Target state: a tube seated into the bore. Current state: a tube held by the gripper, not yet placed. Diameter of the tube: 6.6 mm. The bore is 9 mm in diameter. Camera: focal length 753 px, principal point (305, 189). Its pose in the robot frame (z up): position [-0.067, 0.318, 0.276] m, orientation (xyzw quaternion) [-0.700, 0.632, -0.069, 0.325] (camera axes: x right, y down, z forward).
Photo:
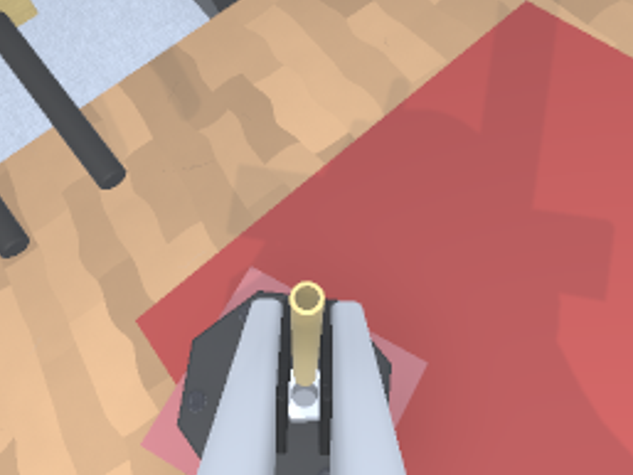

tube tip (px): (304, 374)
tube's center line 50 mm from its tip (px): (306, 334)
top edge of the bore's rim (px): (304, 379)
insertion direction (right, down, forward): [-0.01, 0.41, 0.91]
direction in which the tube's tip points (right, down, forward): [-0.01, 0.41, 0.91]
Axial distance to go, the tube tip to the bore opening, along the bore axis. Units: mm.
Unclear from nearly end-on: roughly 16 to 43 mm. A look from the side would settle it.
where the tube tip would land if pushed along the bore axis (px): (304, 395)
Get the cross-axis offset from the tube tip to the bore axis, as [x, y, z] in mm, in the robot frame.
[0.8, 0.0, 0.1]
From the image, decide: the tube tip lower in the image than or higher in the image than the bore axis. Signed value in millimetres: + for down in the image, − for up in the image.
0.9
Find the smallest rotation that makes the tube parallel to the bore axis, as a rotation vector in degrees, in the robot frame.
[0, 0, 0]
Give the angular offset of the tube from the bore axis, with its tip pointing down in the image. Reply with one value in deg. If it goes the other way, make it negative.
0
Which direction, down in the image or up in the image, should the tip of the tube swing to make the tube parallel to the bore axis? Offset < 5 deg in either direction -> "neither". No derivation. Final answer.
neither
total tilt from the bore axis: 0 deg
